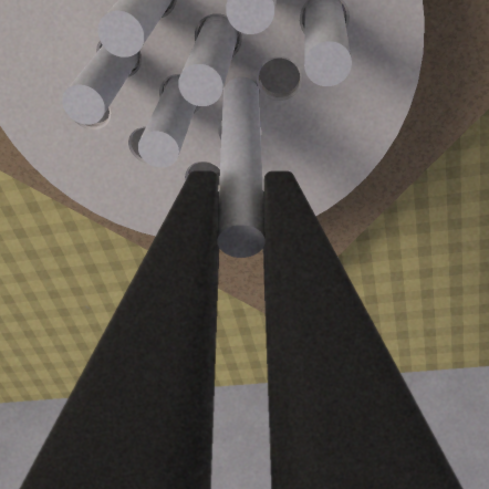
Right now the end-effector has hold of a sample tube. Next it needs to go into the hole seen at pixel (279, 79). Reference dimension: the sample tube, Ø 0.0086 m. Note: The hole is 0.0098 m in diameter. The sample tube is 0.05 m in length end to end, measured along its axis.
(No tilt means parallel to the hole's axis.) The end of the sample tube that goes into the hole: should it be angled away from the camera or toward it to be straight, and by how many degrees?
Away from the camera, 8°

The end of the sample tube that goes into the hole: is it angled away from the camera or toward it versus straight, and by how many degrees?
Toward the camera, 8°

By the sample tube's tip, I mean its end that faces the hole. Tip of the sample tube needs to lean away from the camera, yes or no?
Yes

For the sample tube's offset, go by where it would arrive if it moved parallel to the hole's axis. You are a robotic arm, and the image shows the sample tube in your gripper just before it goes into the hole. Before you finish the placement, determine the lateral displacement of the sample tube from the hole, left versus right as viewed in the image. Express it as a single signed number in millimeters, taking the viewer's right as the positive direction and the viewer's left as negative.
-8.5 mm

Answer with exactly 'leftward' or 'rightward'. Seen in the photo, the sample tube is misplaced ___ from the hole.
leftward

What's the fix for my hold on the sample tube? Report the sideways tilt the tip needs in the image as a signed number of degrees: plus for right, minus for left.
6°

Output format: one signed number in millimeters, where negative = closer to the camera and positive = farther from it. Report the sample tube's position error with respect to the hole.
4.1

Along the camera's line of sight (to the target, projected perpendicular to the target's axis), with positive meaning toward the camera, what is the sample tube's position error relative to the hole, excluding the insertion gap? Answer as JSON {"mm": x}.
{"mm": -4.1}

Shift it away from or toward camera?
Toward
